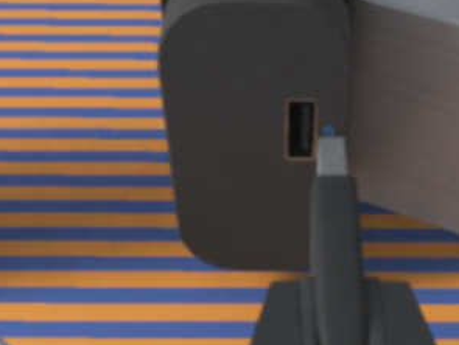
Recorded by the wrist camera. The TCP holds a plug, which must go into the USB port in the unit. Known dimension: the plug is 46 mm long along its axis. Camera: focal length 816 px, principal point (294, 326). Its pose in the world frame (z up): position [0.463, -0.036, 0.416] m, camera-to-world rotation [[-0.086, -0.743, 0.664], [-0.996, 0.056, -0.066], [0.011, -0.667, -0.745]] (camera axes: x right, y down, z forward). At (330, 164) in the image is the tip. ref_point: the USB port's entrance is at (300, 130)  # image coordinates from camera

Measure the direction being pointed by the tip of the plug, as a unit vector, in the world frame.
[0.99, -0.08, 0.08]
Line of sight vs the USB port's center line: 35 deg
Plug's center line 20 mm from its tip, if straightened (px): (333, 241)
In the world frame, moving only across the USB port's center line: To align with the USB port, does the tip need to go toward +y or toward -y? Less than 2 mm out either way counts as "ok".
+y
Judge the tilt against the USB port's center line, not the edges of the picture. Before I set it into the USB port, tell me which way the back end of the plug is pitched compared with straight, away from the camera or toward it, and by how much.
Away from the camera by 5°
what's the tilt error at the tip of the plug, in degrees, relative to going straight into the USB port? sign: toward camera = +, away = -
+5°
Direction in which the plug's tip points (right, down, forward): [-0.01, -0.80, 0.60]
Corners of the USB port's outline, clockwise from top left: (287, 100), (315, 101), (313, 158), (287, 157)
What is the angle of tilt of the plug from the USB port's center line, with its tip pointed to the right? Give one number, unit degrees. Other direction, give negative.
0
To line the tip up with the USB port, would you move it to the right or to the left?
Left
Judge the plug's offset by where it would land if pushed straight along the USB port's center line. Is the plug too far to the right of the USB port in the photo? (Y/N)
Y
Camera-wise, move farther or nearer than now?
Farther
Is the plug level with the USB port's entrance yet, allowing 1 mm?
No
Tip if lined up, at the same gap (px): (301, 169)
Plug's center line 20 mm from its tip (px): (334, 248)
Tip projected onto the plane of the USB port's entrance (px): (328, 125)
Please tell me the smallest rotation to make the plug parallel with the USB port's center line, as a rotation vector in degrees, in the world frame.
[0, 5, 0]
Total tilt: 5 deg
